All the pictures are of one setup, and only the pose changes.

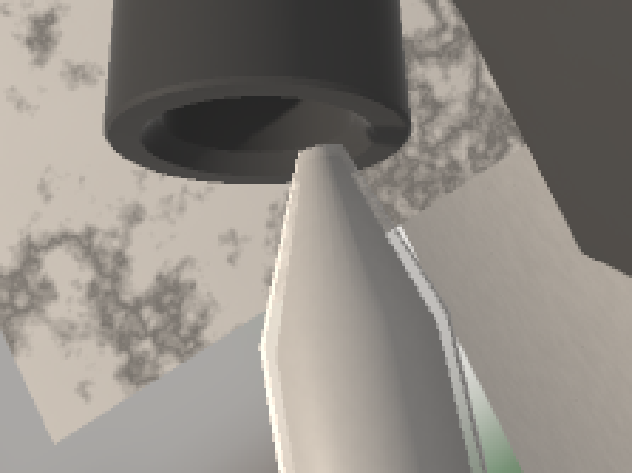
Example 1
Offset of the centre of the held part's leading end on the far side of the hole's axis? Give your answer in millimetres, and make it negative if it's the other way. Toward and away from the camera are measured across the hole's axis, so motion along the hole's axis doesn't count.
-2.5

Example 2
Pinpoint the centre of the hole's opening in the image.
(257, 139)

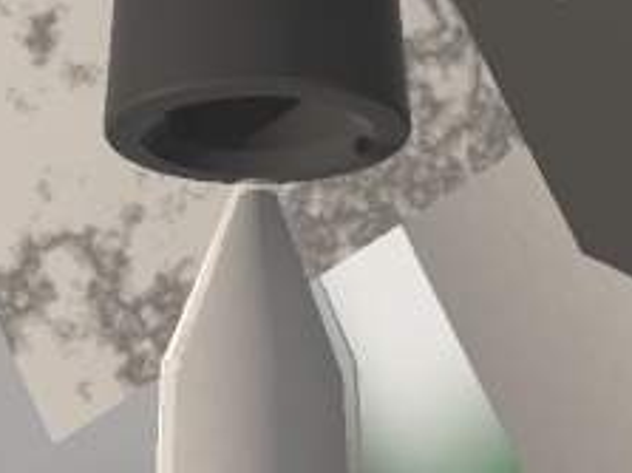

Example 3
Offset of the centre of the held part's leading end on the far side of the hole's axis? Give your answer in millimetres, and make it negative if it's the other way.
0.0

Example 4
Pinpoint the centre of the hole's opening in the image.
(257, 139)

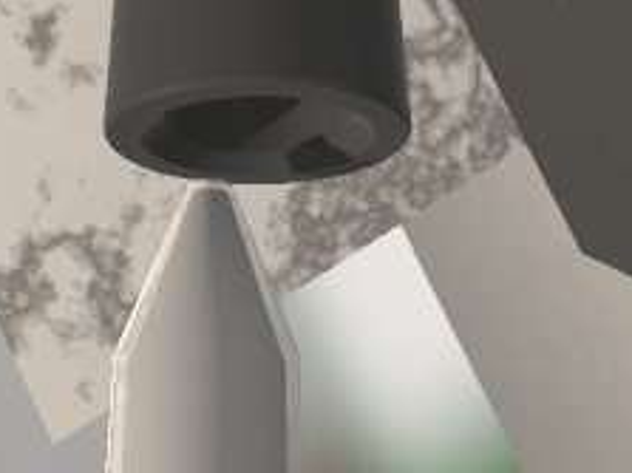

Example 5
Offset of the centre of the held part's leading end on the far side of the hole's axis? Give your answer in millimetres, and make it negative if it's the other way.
+5.0

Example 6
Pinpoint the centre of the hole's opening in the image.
(257, 139)

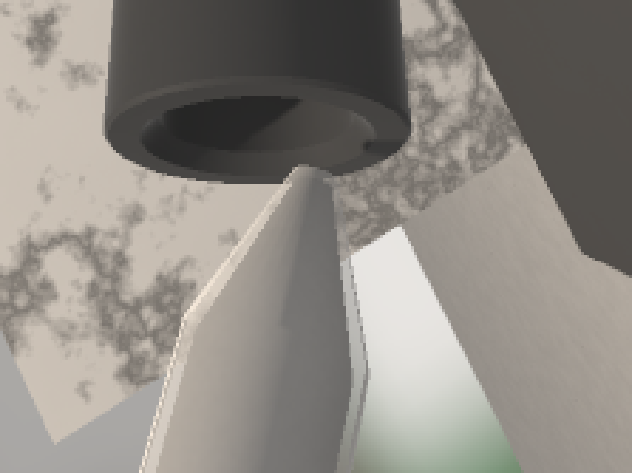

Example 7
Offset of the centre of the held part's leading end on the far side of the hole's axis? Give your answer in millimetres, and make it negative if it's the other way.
+0.7

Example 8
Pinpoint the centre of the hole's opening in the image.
(257, 139)

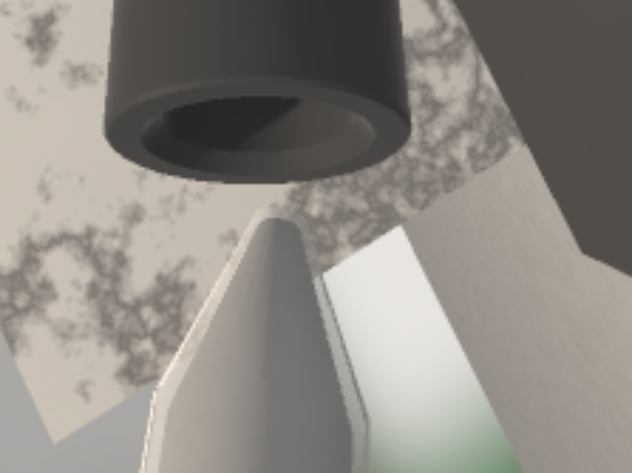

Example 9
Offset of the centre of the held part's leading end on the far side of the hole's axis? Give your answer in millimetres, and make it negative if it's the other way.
-5.7

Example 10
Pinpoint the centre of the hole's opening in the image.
(257, 139)

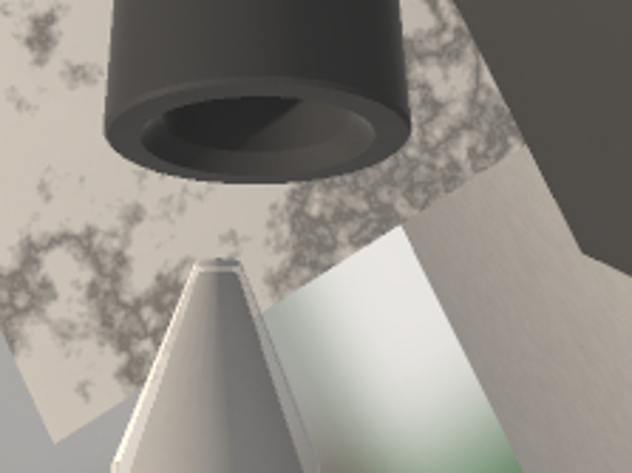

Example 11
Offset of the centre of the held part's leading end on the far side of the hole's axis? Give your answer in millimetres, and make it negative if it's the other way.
-0.5

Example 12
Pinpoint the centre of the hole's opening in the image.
(257, 139)

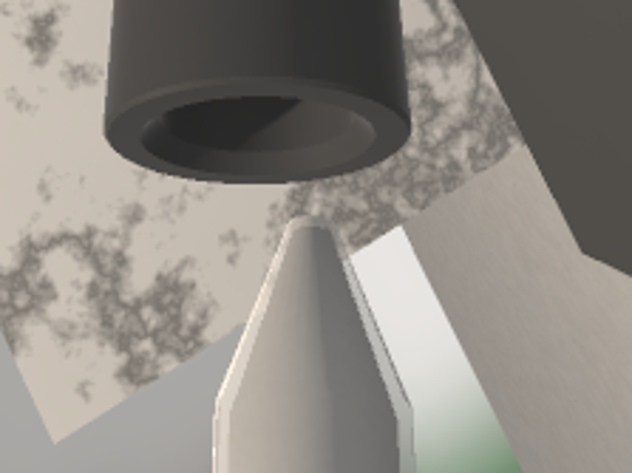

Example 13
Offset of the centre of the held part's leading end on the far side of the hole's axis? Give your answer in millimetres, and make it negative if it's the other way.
+2.1

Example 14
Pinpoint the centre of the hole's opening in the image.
(257, 139)

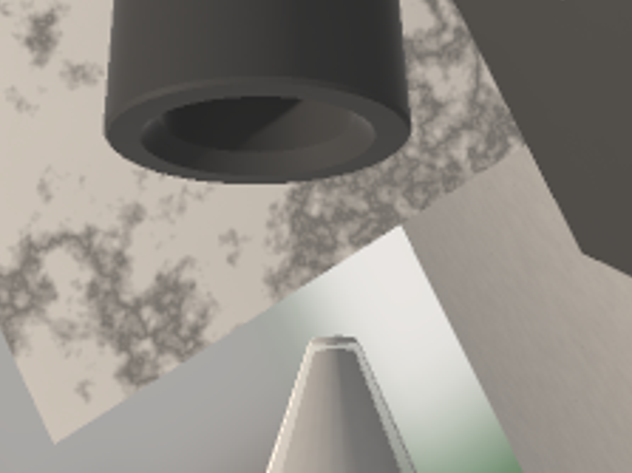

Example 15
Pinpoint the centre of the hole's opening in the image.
(257, 139)
